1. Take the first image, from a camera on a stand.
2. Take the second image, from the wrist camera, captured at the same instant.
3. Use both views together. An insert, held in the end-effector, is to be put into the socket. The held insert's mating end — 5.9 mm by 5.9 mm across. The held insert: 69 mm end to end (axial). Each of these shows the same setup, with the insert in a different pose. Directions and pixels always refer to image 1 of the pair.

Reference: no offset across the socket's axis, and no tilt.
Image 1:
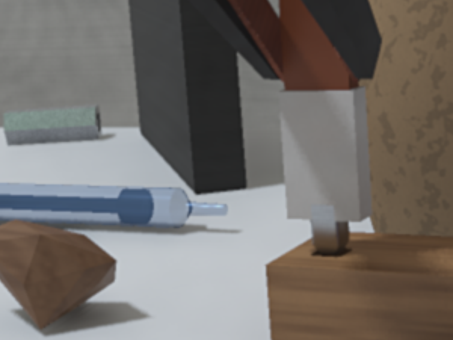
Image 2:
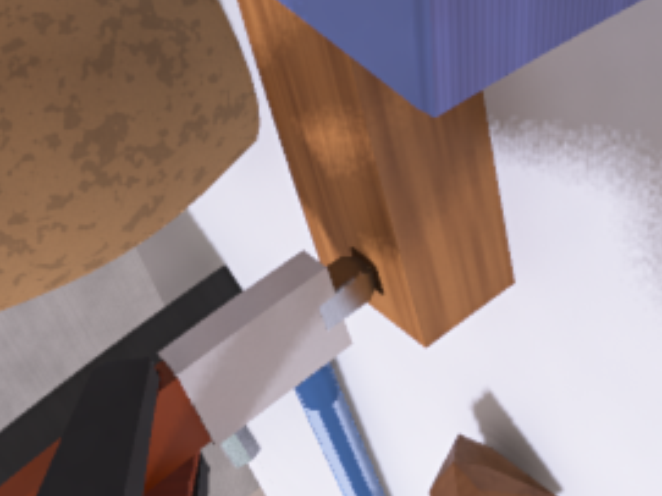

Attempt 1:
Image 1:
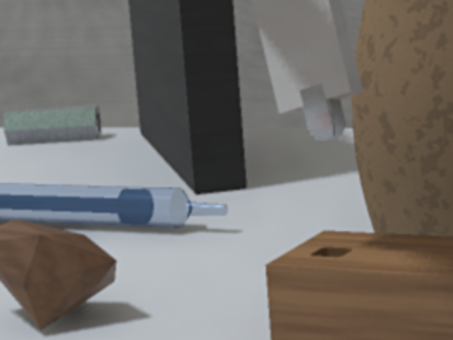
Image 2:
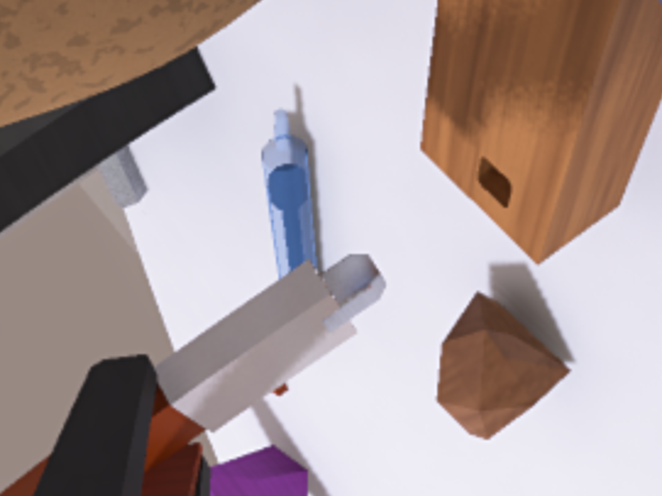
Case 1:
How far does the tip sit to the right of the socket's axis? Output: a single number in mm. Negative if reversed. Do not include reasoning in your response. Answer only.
0.9
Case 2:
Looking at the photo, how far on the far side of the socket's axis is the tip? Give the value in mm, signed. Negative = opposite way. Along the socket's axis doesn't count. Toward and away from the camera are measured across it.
-1.9
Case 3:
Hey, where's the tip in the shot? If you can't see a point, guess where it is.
(329,138)
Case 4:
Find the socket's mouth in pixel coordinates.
(331,252)
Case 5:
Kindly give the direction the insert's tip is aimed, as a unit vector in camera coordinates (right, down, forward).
[0.23, 0.97, -0.07]
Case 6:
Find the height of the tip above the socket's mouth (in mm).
22.3 mm
